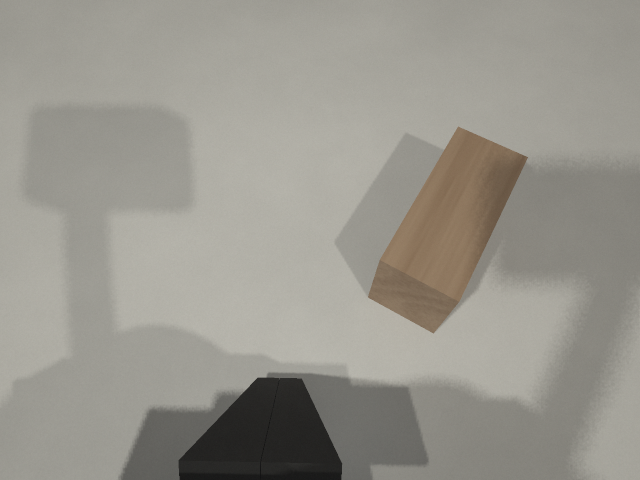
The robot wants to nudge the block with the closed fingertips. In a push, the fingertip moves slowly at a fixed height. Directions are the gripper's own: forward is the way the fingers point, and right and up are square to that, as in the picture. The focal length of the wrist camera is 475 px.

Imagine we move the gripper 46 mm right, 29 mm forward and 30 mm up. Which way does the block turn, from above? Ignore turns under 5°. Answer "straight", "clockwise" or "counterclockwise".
straight

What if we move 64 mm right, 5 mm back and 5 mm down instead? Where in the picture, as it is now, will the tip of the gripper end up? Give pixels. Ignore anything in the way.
(469, 407)

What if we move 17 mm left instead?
(230, 381)

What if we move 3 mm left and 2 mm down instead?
(272, 387)
